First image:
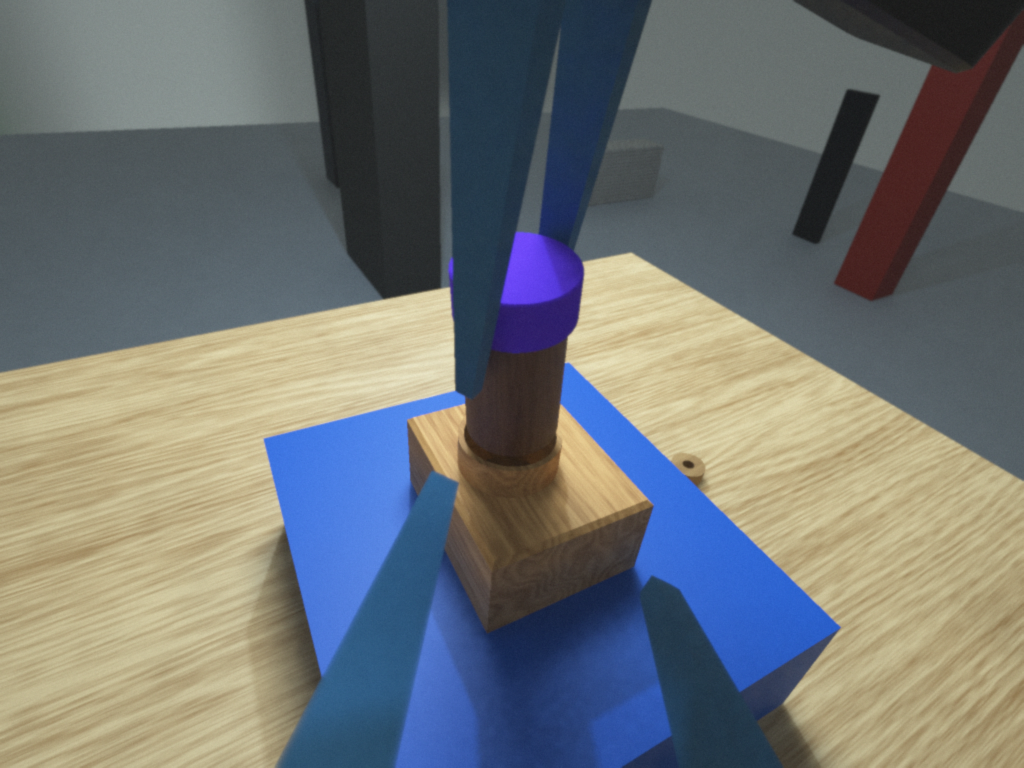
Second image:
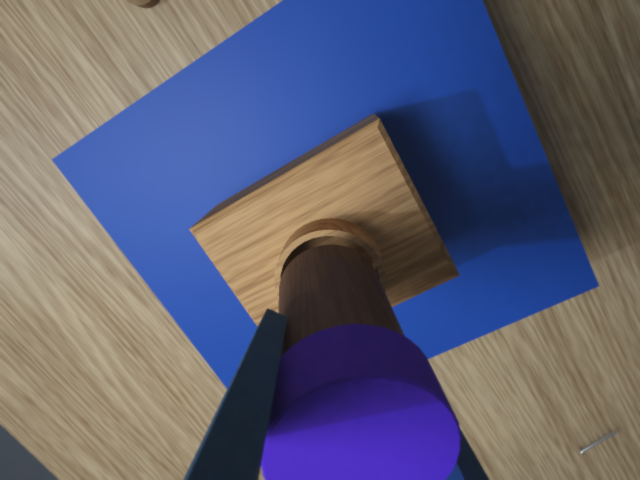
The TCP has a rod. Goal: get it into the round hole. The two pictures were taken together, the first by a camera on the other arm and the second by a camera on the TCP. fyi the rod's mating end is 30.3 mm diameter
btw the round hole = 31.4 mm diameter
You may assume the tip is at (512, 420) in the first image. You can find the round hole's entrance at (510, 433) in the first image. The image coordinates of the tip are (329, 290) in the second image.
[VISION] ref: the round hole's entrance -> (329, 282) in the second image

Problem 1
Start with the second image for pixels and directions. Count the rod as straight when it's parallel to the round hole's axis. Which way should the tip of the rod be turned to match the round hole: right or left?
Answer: Right
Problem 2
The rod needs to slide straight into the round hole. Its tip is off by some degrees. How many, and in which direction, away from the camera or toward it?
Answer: 2 degrees, toward the camera.
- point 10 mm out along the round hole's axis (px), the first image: (512, 410)
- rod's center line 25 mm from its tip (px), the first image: (513, 364)
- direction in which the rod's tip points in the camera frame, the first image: [-0.02, 0.72, 0.70]
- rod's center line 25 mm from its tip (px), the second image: (339, 339)
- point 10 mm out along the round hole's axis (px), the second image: (328, 297)
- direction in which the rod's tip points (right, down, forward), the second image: [-0.08, -0.37, 0.92]
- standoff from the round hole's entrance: 6 mm
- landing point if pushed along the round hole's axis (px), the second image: (329, 282)
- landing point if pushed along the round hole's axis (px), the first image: (510, 433)
